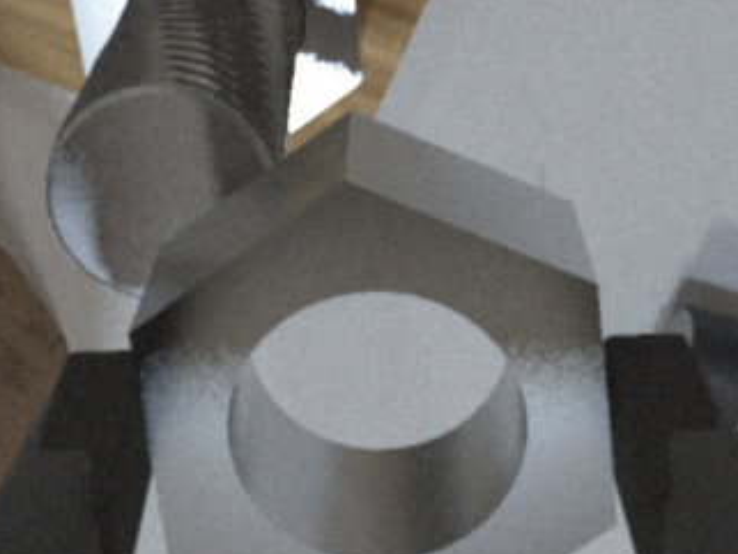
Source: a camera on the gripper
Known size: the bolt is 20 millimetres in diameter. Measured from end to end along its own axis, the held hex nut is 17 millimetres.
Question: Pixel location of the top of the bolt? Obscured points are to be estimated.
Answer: [160, 198]

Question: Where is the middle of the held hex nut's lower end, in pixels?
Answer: [379, 331]

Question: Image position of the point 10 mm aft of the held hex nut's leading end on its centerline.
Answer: [378, 386]

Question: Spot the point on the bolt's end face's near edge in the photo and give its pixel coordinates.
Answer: [171, 94]

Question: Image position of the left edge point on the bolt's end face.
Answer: [51, 185]

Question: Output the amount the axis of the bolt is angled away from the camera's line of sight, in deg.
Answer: 22

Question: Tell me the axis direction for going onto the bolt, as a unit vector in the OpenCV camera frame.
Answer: [-0.01, -0.35, 0.94]

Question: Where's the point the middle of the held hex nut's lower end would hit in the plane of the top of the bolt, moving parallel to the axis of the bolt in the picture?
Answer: [377, 284]

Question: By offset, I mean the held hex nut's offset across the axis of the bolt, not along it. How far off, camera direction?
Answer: 5 mm too far from the camera.

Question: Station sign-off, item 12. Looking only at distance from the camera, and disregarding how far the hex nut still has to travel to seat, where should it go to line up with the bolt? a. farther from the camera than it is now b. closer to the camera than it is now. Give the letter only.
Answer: b

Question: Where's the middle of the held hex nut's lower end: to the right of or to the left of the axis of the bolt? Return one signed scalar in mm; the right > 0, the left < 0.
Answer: +19

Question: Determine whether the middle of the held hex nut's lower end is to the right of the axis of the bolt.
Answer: Yes

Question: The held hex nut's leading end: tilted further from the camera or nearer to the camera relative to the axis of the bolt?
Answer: Further

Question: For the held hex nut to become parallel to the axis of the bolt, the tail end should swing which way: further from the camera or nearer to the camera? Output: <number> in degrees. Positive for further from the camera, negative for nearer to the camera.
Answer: +2
